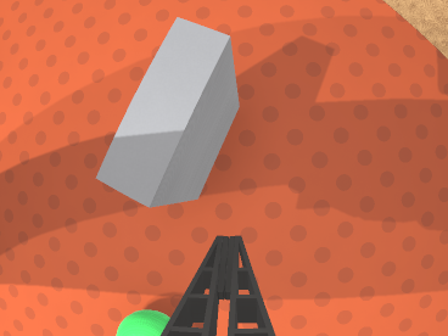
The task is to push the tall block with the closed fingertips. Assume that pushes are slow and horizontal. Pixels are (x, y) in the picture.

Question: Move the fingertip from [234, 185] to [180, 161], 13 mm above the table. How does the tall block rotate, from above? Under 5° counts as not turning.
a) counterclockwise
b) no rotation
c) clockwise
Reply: c
